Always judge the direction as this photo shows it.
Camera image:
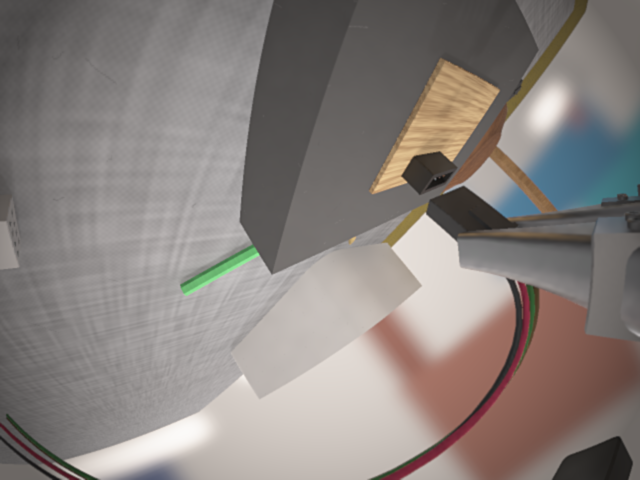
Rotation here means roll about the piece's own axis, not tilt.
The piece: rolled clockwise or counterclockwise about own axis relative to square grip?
counterclockwise
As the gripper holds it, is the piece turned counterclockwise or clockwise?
counterclockwise
